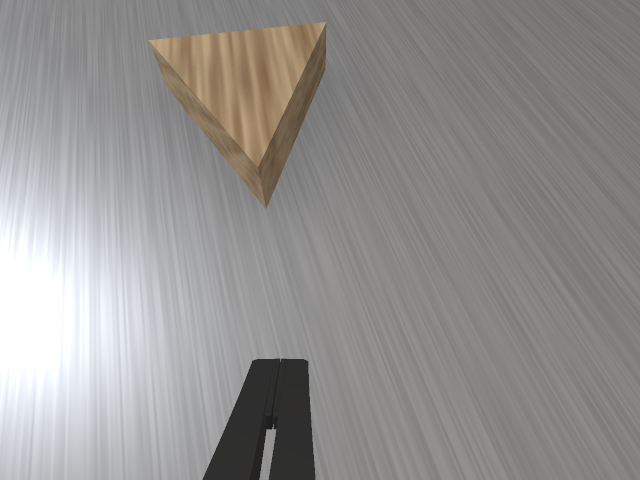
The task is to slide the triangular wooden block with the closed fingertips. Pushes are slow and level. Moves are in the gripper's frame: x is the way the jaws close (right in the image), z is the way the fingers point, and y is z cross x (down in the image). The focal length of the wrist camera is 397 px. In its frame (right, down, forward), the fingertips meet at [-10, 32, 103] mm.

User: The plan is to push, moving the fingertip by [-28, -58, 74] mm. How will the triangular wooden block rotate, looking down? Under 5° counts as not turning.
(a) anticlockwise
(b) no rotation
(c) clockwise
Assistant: a

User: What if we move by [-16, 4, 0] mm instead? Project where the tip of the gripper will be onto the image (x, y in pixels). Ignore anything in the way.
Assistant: [221, 377]

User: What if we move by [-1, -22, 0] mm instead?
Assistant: [276, 287]

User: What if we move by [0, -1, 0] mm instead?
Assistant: [281, 361]
